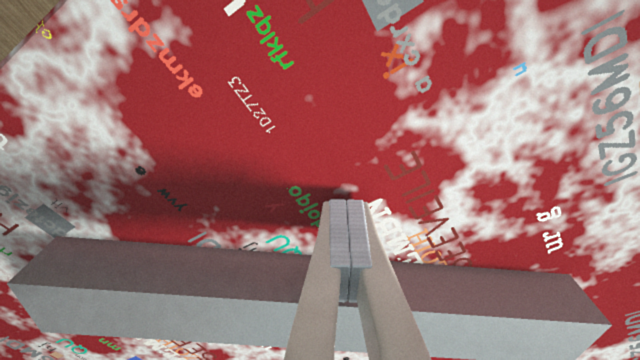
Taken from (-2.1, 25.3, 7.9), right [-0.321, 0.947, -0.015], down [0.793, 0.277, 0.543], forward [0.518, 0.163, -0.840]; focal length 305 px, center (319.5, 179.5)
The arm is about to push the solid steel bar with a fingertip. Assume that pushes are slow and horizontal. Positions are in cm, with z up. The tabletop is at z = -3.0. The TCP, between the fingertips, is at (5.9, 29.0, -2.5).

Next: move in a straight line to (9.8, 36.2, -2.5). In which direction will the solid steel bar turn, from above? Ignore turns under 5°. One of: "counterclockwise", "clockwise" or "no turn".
clockwise
